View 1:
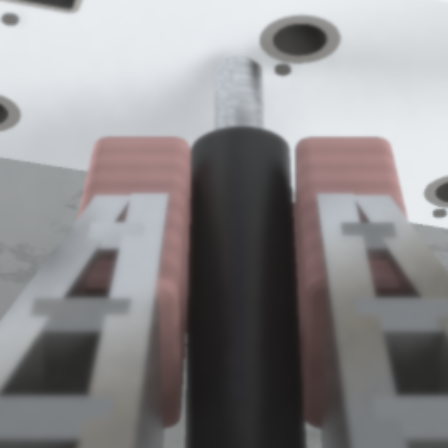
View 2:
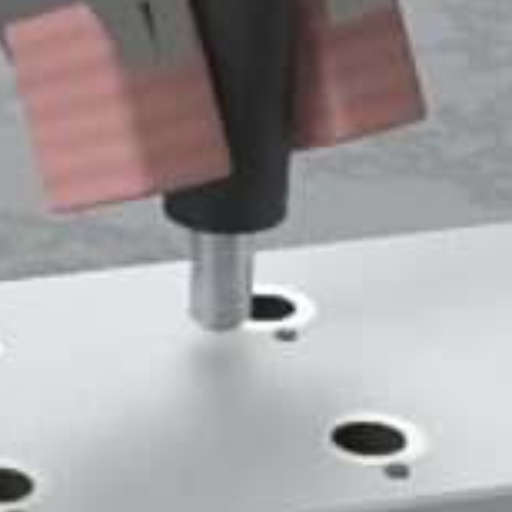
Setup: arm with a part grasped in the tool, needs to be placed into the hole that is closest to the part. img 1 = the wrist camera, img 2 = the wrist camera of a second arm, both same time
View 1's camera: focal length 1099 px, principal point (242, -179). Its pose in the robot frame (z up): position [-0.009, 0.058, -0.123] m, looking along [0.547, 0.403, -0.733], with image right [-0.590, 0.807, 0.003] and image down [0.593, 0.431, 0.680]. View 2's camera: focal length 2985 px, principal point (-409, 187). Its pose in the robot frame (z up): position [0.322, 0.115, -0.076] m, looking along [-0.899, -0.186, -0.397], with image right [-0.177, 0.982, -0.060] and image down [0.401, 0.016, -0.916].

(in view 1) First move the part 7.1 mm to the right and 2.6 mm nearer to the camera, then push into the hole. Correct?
Yes. It's already straight, so go ahead.

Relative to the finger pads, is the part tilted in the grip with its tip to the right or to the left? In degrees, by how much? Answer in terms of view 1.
1.0° left
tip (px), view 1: (238, 65)
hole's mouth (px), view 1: (300, 39)
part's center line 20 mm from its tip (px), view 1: (241, 233)
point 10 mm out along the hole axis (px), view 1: (303, 116)
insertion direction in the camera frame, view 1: [0.00, -0.68, 0.73]
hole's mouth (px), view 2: (262, 308)
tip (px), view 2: (219, 322)
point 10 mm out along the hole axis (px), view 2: (265, 207)
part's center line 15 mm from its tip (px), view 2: (226, 167)
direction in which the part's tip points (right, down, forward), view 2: [0.04, 0.92, 0.40]
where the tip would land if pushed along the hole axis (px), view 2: (219, 338)
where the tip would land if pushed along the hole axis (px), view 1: (238, 54)

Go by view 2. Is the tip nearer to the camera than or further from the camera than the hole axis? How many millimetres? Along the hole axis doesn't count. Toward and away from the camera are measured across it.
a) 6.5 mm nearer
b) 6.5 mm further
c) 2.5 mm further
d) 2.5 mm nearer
a

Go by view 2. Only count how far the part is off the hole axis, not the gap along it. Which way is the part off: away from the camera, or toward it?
toward
